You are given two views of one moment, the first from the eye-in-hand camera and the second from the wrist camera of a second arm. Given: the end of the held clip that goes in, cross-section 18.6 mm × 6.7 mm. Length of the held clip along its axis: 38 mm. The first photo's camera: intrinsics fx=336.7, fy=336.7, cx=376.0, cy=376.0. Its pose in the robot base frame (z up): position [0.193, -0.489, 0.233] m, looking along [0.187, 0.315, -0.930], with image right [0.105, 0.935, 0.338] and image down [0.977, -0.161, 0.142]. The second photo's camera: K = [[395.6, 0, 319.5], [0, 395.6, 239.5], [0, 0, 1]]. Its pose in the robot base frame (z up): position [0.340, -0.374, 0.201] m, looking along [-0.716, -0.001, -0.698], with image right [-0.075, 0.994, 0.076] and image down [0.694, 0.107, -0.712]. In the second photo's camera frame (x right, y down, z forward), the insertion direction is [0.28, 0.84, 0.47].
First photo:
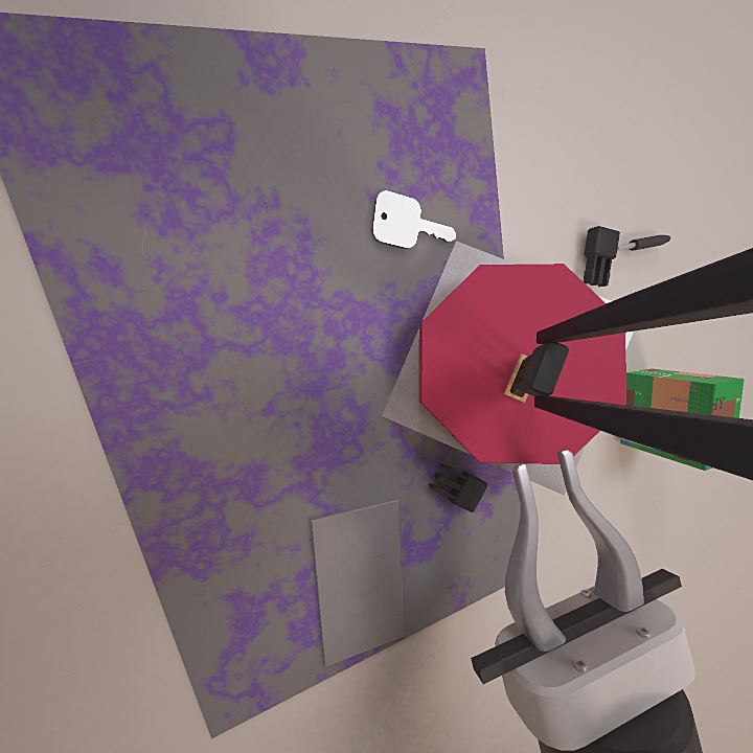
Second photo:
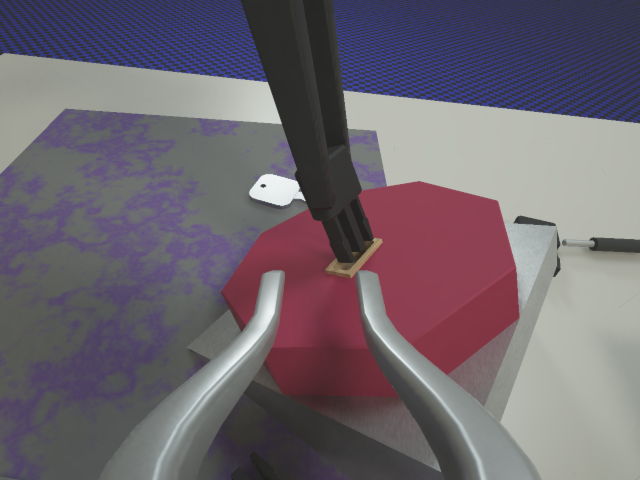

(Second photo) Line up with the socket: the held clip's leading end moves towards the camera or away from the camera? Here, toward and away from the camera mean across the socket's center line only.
Towards

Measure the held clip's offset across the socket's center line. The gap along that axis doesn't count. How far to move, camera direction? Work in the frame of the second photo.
1.2 mm toward the camera.

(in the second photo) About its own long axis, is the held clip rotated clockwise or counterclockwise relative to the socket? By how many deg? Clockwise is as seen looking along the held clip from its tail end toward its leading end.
Counterclockwise, 2 degrees

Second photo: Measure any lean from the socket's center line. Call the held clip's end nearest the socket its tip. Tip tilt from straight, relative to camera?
4° toward the camera.

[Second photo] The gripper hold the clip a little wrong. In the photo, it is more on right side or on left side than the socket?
Right side

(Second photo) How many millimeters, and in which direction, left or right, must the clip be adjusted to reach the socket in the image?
1.4 mm, left

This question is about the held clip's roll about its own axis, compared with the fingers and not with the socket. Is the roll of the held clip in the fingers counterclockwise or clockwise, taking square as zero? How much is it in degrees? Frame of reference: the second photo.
Clockwise, 19 degrees

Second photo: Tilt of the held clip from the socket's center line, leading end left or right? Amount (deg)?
Right, 5 degrees
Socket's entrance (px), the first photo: [523, 378]
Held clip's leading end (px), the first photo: [525, 375]
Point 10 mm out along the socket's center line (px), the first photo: [530, 377]
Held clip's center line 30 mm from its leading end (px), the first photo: [543, 369]
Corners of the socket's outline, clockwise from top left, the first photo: [523, 358], [537, 363], [523, 398], [508, 392]
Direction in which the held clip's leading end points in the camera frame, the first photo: [0.17, 0.07, 0.98]
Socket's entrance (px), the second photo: [353, 254]
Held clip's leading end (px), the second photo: [356, 250]
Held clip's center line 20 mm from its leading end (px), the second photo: [338, 203]
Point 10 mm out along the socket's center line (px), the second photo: [347, 231]
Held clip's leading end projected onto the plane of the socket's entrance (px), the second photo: [356, 251]
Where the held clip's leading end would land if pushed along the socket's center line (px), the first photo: [525, 375]
